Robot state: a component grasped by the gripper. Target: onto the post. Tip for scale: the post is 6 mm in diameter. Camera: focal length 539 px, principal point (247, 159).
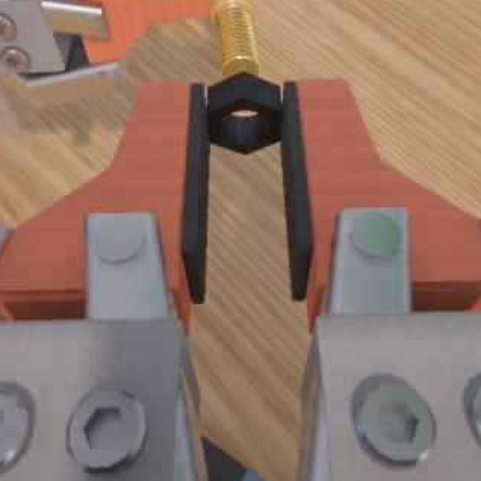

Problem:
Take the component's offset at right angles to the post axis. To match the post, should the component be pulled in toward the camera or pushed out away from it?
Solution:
Pushed out

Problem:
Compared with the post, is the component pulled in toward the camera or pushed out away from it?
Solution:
Pulled in

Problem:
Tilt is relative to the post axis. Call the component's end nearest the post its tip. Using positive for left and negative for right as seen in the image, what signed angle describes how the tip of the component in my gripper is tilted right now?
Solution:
-5°

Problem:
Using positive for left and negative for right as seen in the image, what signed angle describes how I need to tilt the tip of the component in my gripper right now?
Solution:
5°

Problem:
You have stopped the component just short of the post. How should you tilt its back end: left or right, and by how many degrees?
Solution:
Right, 5°

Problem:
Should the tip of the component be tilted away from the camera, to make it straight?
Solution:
No
